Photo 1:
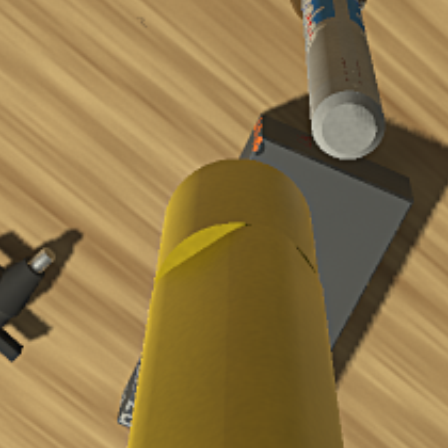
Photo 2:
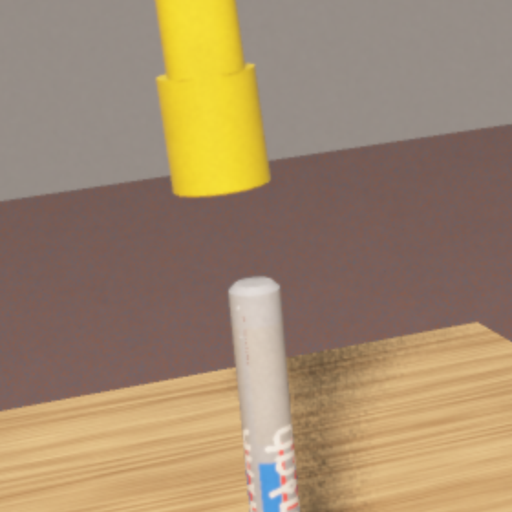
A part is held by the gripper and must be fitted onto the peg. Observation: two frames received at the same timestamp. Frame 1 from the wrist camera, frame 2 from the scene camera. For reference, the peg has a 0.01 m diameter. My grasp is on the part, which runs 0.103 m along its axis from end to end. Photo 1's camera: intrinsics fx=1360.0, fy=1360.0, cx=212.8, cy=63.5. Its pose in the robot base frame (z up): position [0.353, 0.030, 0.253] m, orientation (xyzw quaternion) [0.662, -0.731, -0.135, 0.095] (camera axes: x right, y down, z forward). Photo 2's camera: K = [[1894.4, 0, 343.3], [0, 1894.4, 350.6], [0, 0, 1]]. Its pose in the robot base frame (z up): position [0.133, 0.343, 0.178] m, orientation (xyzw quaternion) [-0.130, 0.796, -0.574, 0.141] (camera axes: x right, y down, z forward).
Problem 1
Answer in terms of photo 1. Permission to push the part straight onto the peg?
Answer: Not yet. Tilt the part's rear end 3.8° farther from the camera, pivoting on its leading end. Move the part 15 mm right and 3 mm closer to the camera. Then guide it straight on.
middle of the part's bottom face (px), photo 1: (237, 227)
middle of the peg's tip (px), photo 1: (348, 128)
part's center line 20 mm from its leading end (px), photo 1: (236, 298)
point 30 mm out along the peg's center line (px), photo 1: (363, 226)
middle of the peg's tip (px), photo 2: (253, 282)
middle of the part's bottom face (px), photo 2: (222, 186)
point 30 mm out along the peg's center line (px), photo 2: (239, 128)
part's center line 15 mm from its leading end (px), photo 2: (210, 104)
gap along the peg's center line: 22 mm
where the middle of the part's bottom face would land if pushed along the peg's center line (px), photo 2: (233, 304)
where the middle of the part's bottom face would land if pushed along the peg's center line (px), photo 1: (241, 155)
